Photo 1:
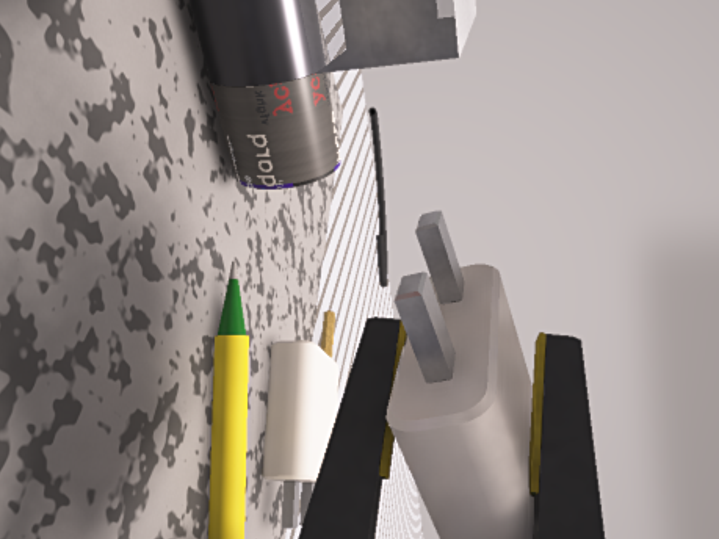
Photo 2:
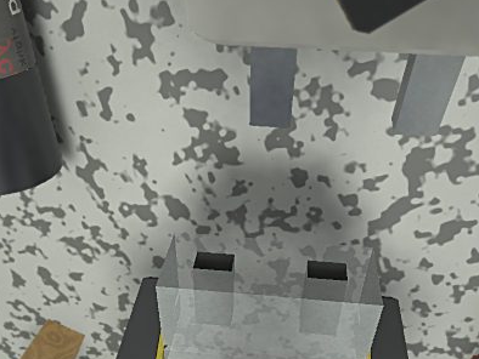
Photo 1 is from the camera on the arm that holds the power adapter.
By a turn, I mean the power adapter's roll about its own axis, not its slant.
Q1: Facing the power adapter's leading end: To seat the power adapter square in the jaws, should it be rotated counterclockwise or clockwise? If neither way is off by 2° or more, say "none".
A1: none
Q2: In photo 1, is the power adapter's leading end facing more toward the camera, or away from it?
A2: toward
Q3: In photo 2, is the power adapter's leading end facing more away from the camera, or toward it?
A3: away
